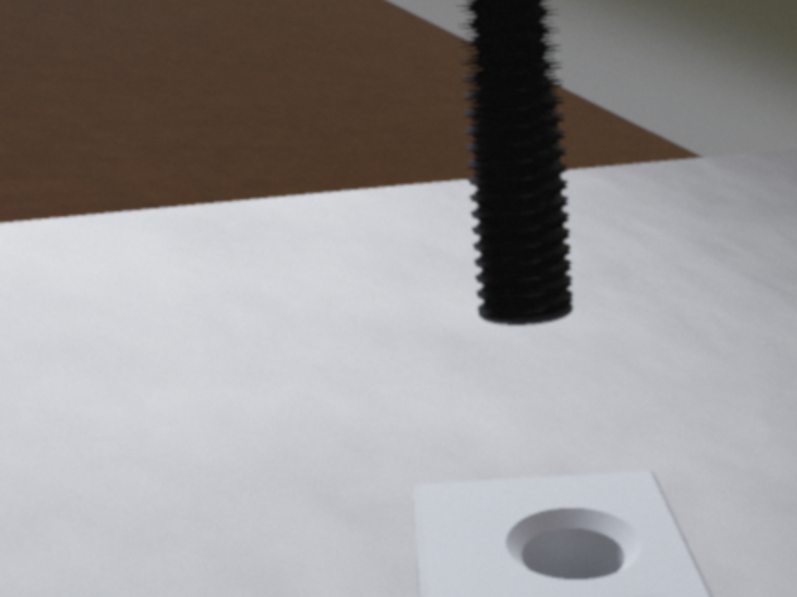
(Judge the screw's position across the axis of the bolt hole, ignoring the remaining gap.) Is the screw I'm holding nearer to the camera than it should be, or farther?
It's farther than it should be.

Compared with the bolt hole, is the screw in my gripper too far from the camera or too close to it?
It's too far from the camera.

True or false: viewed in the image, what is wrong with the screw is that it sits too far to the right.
False

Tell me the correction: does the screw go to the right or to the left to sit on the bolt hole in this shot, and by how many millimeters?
To the right, 6.3 millimeters

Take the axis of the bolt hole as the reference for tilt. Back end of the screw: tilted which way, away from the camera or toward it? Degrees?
Away from the camera, 6°

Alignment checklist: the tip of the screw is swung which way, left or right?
right

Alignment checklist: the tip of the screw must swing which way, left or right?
left

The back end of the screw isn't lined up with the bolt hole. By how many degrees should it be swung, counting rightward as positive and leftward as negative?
+4°
